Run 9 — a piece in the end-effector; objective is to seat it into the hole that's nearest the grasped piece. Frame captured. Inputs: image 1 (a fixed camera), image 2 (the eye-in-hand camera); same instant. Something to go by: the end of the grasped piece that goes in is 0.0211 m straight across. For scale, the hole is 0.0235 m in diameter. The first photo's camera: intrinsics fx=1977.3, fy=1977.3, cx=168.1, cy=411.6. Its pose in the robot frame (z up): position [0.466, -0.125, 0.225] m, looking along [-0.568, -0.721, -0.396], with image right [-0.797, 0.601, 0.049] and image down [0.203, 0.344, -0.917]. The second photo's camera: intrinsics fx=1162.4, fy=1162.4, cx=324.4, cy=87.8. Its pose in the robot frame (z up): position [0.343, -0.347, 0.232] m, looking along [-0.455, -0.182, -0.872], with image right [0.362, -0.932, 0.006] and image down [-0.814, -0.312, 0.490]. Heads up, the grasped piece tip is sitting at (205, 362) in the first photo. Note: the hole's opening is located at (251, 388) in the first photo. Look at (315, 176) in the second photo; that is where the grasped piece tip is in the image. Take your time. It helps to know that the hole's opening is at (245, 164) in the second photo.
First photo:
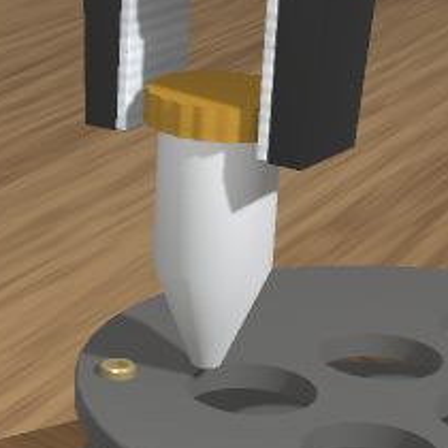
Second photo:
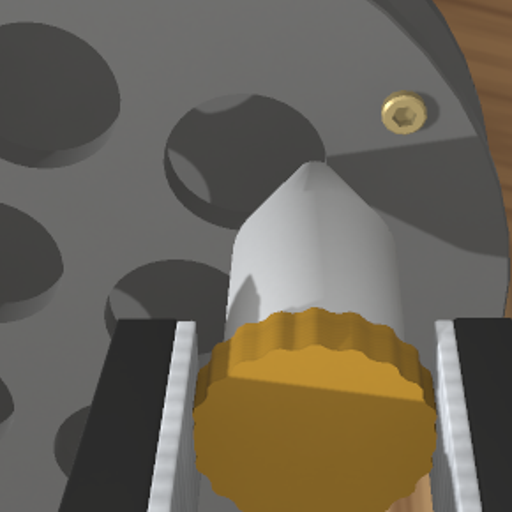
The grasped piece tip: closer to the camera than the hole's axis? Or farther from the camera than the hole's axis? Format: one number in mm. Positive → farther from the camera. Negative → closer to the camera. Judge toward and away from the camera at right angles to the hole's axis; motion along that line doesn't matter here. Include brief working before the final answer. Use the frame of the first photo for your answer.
The first photo: tip at (205, 362), hole at (251, 388)
The second photo: tip at (315, 176), hole at (245, 164)
Let g be the gap along the axis, d the offset away from the first photo's camera, and s the offset to the right in the first photo
s ≈ -8.5 mm
In the first photo it looks 4.0 mm out along the axis: 0.92 g + 0.38 d = 4.0
In the second photo it looks 10.0 mm across the axis (right is positive): 0.58 d - 0.82 s = 10.0
Solving: g = 2.2 mm, d = 5.2 mm
Answer: 5.2

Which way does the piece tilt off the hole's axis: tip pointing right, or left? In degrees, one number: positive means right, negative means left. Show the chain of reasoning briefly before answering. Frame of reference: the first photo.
Tip at (205, 362)
30 mm back along its center line: (215, 202)
If it were straight, that would be at (215, 202)
The difference has a component of 0.0 px left
At about 5.77 px/mm, that's 0.0 / 5.77 = 0.0 mm
Its rear end leans asin(0.0 / 30) = 0° that way
Answer: 0

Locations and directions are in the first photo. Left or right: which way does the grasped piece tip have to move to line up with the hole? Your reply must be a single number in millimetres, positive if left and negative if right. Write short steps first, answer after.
Tip at (205, 362), hole at (251, 388)
Gap along the axis ≈ 2.2 mm
Pushed straight in, it lands at (205, 374)
Its miss has a component of 47.4 px left
Scale that way ≈ 5.6 px/mm
Offset = 47.4 / 5.6 = 8.5 mm
Answer: -8.5

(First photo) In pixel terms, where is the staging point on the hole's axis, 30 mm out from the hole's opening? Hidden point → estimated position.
(263, 227)

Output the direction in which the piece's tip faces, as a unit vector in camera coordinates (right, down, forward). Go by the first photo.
[-0.05, 0.92, 0.40]

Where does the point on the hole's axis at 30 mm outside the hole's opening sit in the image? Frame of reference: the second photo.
(232, 299)

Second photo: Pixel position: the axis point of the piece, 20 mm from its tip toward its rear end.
(314, 263)

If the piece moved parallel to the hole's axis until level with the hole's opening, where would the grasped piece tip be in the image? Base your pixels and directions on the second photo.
(315, 168)
